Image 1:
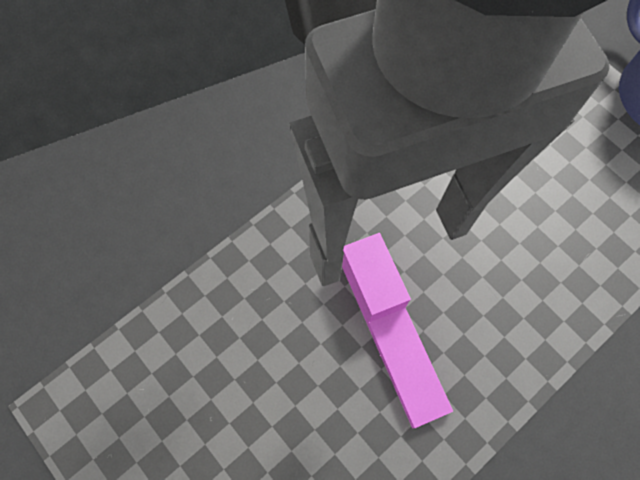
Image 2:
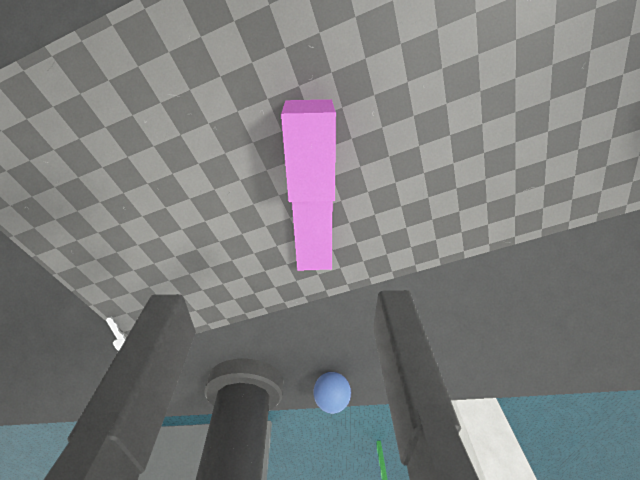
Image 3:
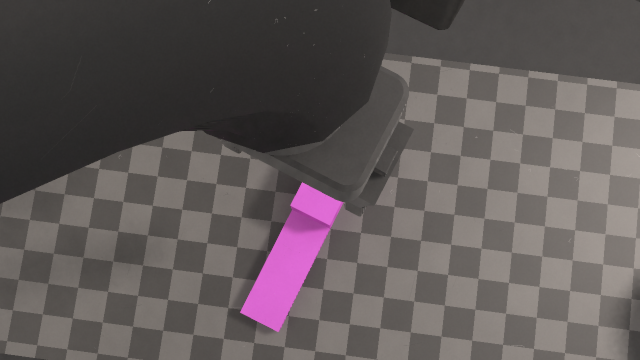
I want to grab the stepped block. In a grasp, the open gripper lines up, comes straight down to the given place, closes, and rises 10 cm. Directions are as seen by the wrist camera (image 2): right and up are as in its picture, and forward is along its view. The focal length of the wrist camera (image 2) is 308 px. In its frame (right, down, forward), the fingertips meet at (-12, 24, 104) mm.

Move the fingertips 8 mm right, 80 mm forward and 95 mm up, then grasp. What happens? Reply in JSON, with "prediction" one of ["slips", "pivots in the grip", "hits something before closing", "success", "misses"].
{"prediction": "success"}

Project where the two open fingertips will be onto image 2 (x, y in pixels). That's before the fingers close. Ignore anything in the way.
(260, 122) and (365, 121)

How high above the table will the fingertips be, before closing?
21 mm

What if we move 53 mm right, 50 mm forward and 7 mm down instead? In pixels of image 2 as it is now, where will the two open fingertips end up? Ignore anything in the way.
(340, 304) and (463, 302)

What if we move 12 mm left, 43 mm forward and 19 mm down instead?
(202, 331) and (333, 329)

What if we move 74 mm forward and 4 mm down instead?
(244, 290) and (352, 288)
